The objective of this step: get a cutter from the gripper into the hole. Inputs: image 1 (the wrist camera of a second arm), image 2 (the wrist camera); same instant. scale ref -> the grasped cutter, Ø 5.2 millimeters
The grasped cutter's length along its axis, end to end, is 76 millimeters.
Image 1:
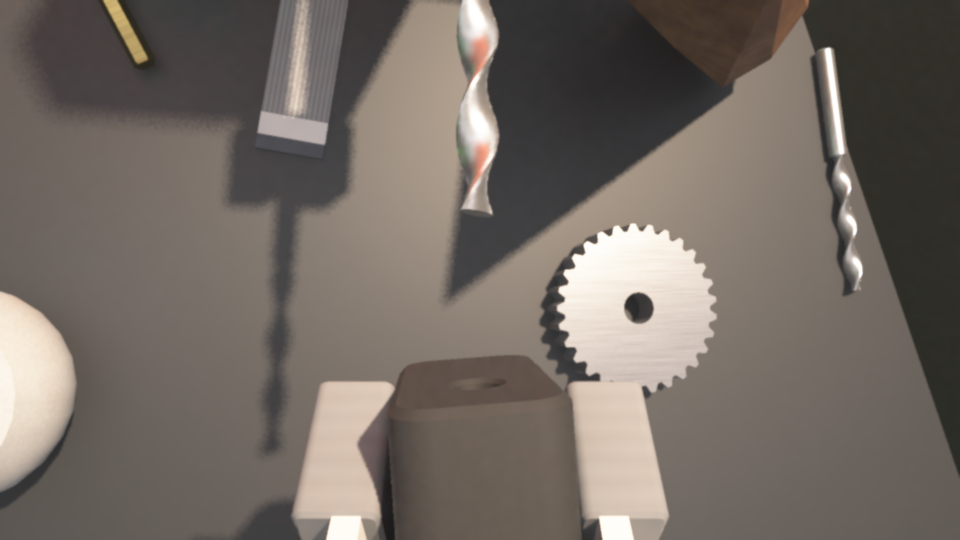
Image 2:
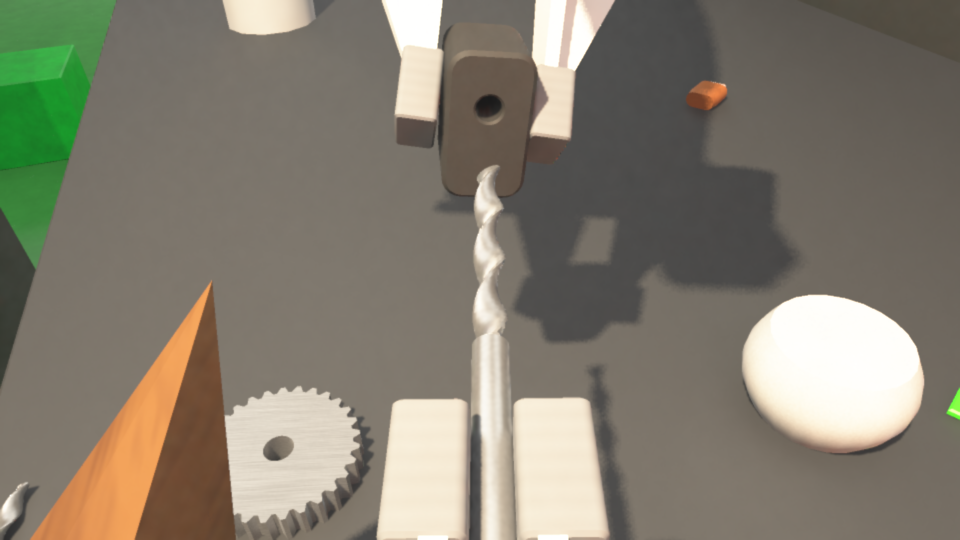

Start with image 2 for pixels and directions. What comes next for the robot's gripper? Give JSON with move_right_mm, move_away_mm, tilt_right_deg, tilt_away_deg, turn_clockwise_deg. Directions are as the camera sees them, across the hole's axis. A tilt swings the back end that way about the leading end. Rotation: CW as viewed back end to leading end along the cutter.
{"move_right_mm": 3.3, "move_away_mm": -4.5, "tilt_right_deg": 7, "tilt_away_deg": -7, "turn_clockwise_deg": 0}
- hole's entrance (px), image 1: (476, 383)
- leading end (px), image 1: (477, 213)
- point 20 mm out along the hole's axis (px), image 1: (464, 203)
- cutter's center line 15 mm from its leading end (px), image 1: (477, 93)
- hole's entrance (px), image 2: (489, 109)
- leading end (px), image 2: (488, 173)
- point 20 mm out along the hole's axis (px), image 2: (500, 149)
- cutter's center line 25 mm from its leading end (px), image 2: (489, 263)
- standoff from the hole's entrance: 19.2 mm
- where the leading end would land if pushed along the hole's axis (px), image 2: (479, 133)
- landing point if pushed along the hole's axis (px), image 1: (487, 374)
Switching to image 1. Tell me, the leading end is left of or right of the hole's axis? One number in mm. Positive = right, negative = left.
+1.4
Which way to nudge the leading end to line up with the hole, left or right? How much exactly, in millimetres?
1.4 mm left
